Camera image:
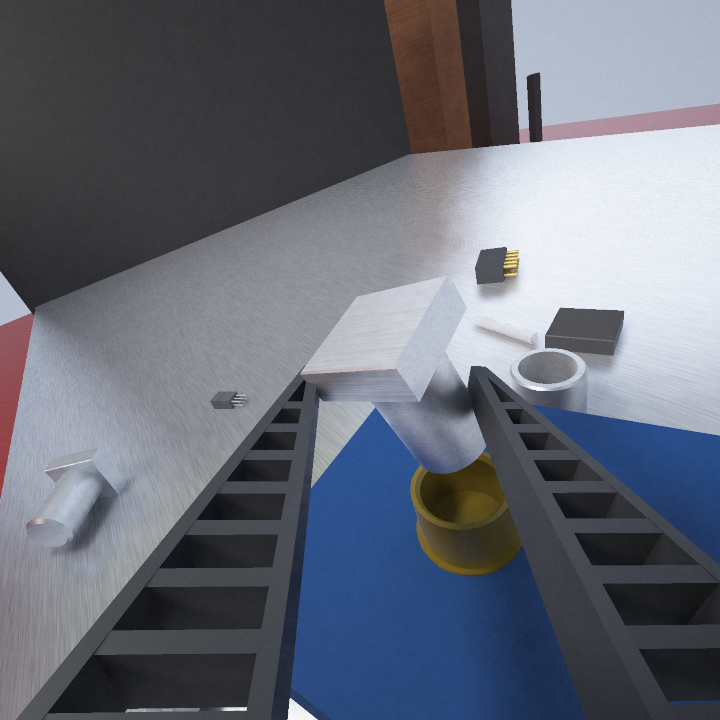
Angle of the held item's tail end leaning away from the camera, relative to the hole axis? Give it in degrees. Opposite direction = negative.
-2
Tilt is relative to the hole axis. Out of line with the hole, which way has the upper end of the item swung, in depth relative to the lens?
Toward the lens
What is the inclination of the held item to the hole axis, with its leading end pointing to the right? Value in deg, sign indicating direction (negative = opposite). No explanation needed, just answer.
16
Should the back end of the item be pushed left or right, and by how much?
Right, 16°
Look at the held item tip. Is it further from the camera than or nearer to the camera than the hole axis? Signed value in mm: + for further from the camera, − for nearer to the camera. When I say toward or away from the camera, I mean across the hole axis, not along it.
-5.1
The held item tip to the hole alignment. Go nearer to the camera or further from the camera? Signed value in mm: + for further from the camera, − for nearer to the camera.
5.1
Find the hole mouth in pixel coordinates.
[460, 484]
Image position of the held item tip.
[453, 443]
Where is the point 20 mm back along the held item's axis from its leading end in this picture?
[424, 401]
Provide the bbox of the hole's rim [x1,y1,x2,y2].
[419, 454, 503, 520]
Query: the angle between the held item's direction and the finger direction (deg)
88 degrees
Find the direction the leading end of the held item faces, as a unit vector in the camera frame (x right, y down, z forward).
[0.52, 0.71, 0.48]
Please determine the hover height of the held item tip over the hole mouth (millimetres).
25.1 mm
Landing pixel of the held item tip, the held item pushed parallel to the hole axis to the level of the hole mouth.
[464, 496]
